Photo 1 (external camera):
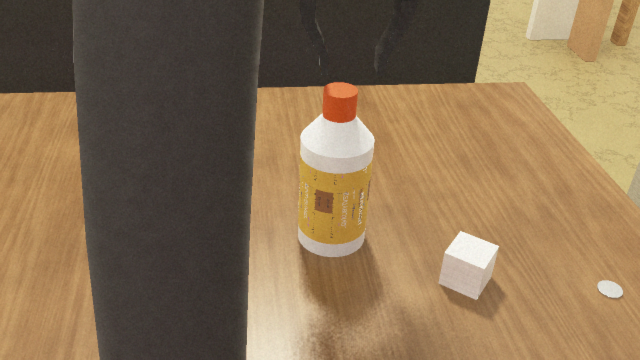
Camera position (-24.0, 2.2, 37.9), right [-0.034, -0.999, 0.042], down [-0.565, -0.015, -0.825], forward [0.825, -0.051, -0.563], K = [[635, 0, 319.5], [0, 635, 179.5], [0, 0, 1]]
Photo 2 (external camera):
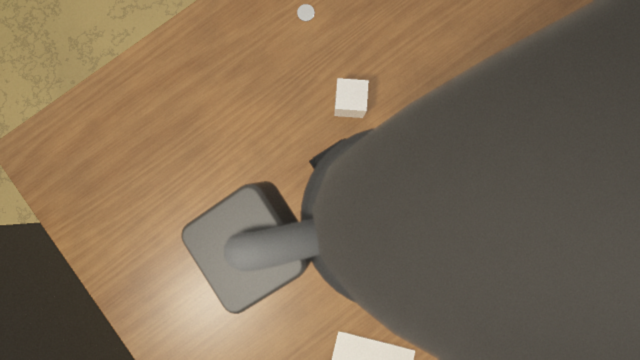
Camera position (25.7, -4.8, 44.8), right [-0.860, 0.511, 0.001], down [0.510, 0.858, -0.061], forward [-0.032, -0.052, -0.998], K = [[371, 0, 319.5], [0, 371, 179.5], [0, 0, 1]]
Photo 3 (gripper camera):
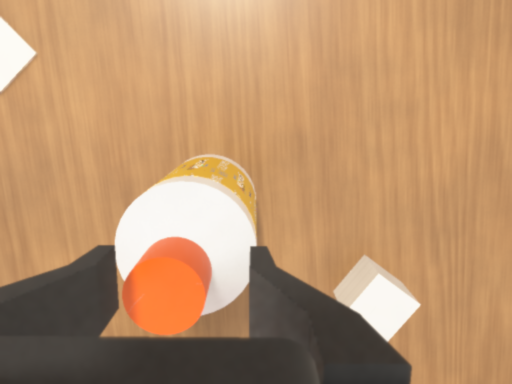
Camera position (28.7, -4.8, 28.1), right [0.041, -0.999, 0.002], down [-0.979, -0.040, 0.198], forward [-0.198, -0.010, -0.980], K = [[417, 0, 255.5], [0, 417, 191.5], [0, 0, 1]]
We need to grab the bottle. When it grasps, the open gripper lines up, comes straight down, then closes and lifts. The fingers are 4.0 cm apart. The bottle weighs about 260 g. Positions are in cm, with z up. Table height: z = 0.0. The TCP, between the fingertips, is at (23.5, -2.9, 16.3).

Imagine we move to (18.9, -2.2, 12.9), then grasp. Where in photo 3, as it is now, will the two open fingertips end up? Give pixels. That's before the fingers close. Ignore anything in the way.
(130, 350) and (229, 350)

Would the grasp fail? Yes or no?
Yes

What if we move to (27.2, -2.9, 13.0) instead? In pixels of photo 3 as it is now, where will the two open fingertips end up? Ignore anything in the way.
(144, 144) and (254, 145)

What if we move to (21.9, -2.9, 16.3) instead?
(118, 325) and (247, 326)

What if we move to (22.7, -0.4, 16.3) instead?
(38, 300) and (169, 301)

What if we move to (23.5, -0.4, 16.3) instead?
(34, 274) and (167, 274)

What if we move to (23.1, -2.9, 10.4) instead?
(160, 233) and (251, 234)

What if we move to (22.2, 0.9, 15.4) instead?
(11, 300) and (133, 300)

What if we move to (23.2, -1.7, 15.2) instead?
(94, 273) and (215, 274)
